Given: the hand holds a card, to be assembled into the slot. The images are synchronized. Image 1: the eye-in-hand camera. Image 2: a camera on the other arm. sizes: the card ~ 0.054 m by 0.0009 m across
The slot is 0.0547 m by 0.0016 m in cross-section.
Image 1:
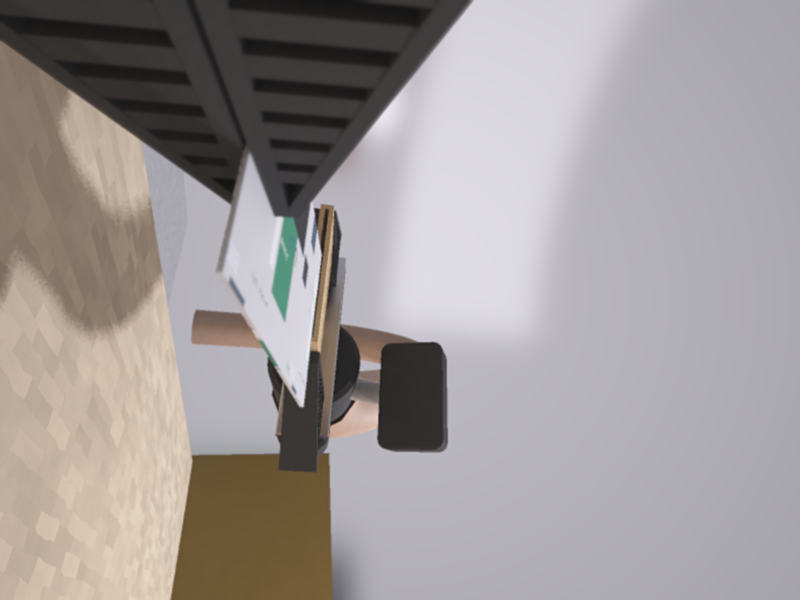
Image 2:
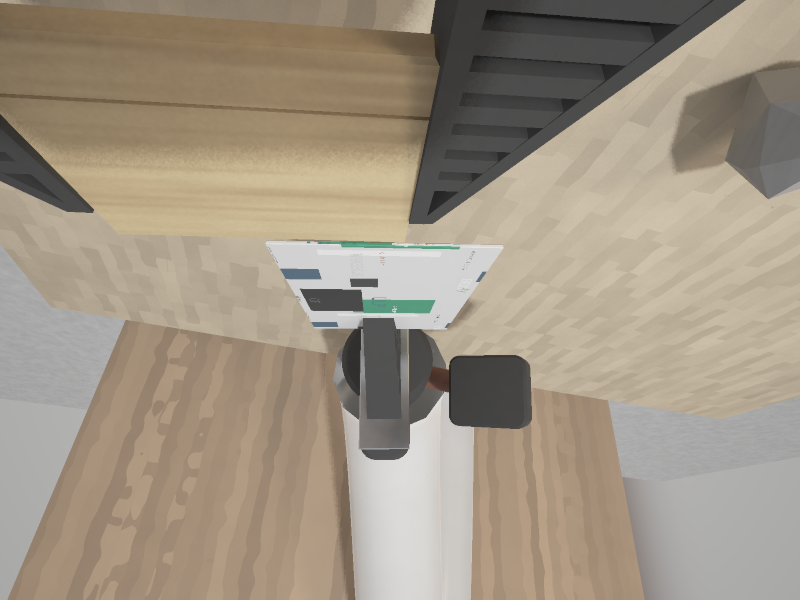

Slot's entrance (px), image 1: (319, 267)
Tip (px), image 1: (311, 325)
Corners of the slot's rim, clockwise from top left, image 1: (324, 209), (329, 210), (313, 334), (308, 334)
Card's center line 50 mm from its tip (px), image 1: (288, 244)
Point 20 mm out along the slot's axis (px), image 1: (319, 236)
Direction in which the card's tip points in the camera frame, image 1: [-0.07, 0.42, 0.90]
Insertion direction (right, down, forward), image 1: [-0.16, 0.45, 0.88]
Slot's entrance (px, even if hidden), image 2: (266, 227)
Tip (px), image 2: (386, 244)
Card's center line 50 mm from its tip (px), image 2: (382, 304)
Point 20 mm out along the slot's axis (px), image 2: (281, 268)
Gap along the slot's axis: 5.3 mm
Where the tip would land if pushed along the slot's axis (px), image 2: (387, 232)
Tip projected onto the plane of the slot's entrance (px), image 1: (311, 331)
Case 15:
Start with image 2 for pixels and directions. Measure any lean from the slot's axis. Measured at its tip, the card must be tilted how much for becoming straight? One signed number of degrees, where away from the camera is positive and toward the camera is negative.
+5°
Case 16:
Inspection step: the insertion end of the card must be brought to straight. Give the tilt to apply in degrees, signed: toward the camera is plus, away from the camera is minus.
-5°
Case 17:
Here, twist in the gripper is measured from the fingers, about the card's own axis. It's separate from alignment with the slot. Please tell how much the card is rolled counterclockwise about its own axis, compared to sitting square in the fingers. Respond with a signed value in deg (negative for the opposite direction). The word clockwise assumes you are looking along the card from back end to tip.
0
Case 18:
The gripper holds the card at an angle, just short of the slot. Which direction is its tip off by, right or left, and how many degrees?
Left, 3 degrees
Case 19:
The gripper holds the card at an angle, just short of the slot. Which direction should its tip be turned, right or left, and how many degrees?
Right, 3 degrees
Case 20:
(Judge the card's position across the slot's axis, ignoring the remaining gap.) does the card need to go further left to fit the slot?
yes
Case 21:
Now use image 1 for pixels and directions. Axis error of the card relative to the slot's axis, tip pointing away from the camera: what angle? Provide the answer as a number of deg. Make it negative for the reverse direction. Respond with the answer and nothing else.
1
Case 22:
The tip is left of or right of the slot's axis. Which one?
Left
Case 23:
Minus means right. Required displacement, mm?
-2.8 mm
